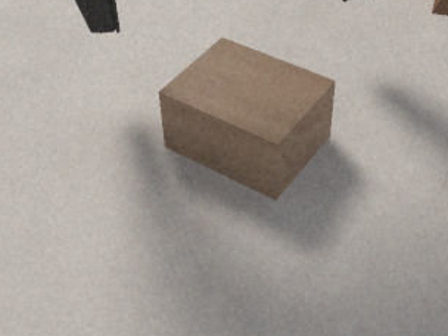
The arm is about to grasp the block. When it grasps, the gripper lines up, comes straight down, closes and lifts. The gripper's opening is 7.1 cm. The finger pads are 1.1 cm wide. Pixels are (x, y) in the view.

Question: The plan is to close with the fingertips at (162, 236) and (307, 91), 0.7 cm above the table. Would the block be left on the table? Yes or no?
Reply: No
